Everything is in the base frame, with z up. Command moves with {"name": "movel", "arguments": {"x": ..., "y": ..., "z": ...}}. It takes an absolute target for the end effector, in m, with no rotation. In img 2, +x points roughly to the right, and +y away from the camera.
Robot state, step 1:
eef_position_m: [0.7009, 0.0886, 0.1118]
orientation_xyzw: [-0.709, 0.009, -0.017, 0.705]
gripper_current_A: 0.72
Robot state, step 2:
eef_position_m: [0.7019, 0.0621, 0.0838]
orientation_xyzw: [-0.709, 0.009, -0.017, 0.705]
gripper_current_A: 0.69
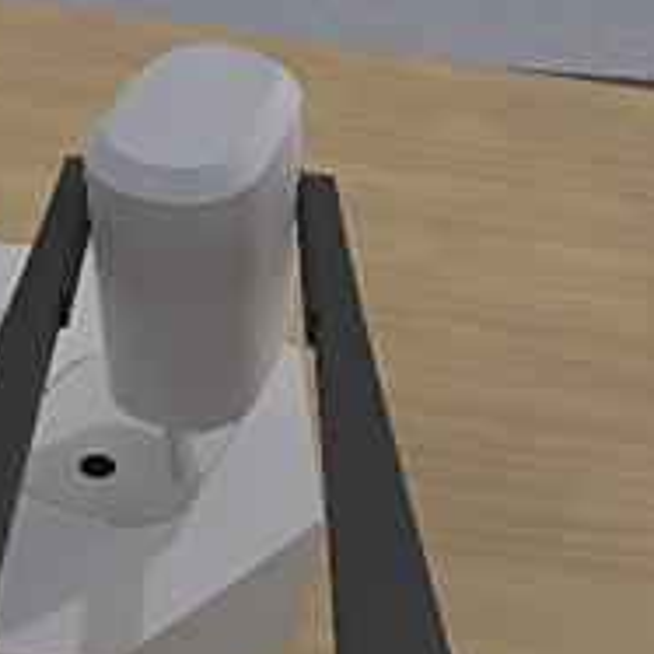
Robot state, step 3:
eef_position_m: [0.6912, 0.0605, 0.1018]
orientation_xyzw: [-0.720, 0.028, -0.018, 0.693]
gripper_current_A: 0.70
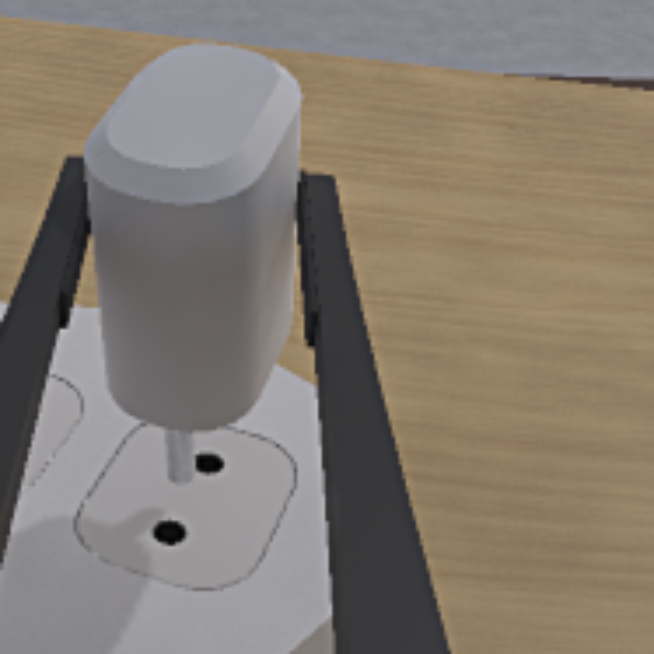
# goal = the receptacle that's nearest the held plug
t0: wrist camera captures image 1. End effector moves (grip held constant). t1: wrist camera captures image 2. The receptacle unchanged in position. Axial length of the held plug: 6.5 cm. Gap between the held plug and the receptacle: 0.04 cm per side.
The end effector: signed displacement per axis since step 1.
[-0.0097, -0.0281, -0.0100]
